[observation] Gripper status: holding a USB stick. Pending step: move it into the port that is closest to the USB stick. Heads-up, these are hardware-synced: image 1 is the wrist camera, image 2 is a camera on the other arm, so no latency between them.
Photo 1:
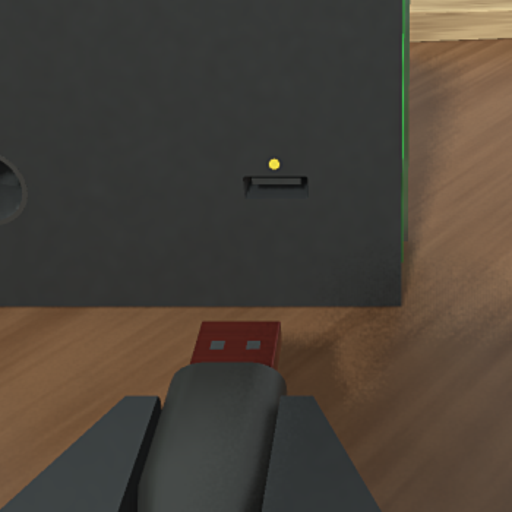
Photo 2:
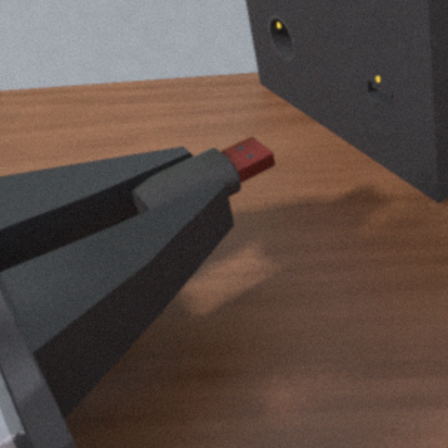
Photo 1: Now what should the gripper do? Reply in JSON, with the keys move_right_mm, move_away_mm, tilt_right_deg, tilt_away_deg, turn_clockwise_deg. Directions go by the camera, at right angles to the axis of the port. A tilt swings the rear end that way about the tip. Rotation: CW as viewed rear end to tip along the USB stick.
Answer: {"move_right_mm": 0.1, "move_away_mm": 0.3, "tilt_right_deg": 0, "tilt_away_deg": 0, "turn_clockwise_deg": 0}

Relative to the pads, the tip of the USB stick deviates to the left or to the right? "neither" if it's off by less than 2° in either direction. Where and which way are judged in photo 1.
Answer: neither
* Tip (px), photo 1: [242, 331]
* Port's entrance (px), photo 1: [276, 187]
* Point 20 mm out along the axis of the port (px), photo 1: [262, 245]
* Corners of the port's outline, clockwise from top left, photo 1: [242, 176], [307, 176], [308, 199], [244, 199]
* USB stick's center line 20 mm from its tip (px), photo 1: [219, 430]
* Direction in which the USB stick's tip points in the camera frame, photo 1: [0.00, -0.43, 0.90]
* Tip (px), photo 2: [263, 150]
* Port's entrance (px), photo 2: [380, 93]
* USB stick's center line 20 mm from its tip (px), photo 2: [201, 181]
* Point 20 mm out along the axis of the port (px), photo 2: [329, 118]
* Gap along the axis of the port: 43.3 mm
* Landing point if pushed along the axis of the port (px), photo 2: [380, 93]
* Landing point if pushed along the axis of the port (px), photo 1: [275, 186]
